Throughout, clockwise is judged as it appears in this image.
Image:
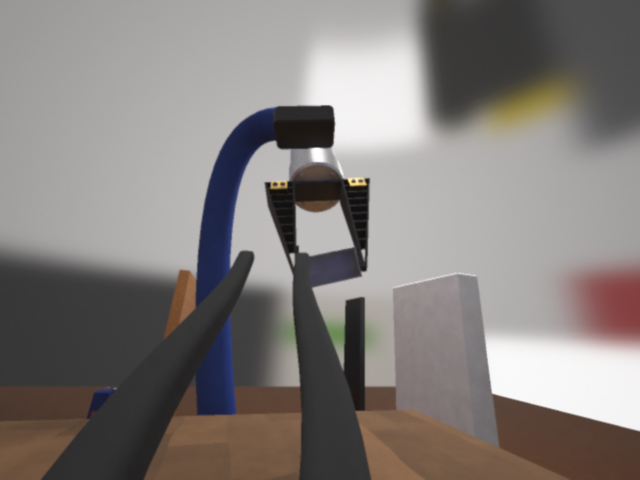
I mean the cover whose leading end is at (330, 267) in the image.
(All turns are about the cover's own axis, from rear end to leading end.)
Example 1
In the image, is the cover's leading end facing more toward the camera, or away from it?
Toward
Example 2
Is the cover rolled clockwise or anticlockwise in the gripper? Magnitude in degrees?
9 degrees anticlockwise
